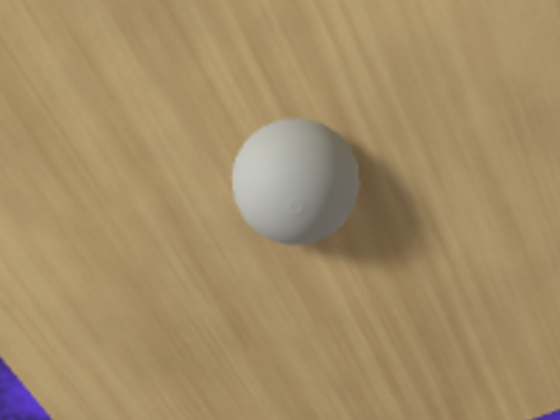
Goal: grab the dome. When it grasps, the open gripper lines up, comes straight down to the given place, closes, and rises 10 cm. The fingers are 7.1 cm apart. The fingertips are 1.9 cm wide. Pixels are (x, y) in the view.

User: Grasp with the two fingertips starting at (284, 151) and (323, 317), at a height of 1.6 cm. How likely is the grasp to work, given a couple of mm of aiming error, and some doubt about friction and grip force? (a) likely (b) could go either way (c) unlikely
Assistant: c
